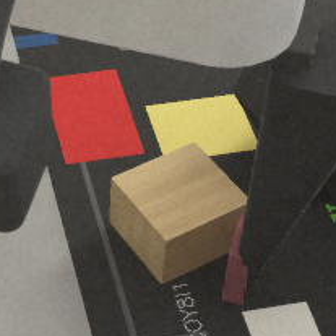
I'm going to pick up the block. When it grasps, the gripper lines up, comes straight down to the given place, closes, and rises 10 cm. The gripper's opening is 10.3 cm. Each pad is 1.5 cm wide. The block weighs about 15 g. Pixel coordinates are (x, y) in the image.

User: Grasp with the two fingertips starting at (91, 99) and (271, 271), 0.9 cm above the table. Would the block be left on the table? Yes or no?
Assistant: No
